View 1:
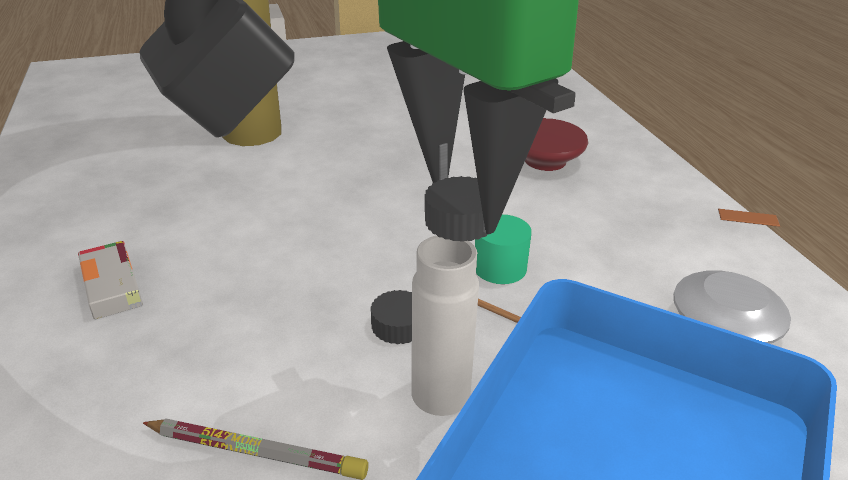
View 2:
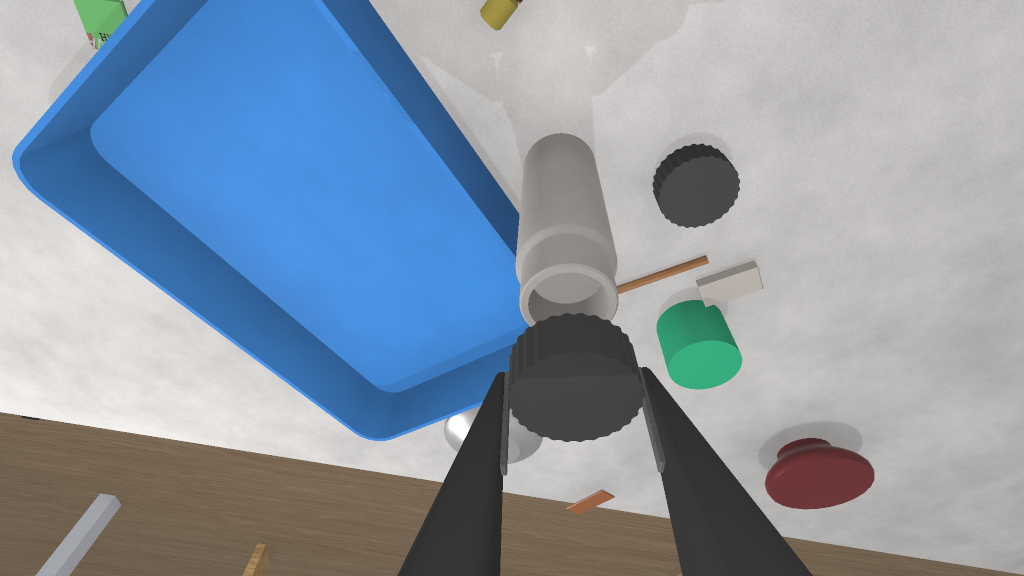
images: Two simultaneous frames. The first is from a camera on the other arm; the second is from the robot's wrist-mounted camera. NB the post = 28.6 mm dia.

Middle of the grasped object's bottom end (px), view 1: (461, 220)
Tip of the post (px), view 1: (447, 251)
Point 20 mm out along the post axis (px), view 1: (448, 215)
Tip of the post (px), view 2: (568, 305)
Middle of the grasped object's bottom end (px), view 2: (571, 360)
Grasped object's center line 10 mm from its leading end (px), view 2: (574, 388)
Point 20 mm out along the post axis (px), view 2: (572, 355)
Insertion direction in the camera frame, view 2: [0.05, -0.61, 0.79]
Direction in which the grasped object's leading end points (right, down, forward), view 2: [0.03, -0.59, 0.81]
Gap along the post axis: 14.6 mm
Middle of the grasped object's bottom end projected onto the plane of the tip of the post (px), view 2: (569, 324)
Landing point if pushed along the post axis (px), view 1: (459, 246)
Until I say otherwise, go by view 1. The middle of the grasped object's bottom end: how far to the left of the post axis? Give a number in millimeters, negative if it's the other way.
-6.0
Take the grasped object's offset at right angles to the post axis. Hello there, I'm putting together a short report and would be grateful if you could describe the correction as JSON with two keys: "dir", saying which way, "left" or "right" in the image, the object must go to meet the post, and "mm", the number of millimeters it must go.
{"dir": "left", "mm": 6.0}
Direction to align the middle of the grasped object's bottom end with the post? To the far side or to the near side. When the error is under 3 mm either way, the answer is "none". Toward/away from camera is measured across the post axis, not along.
Near side
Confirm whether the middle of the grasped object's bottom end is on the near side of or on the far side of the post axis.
Far side
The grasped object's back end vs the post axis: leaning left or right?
Left
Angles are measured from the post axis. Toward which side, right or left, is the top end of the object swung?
left
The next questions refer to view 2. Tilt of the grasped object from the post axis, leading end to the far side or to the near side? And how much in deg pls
Far side, 1.2 degrees
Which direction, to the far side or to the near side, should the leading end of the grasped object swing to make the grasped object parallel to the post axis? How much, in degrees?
Near side, 1.2 degrees
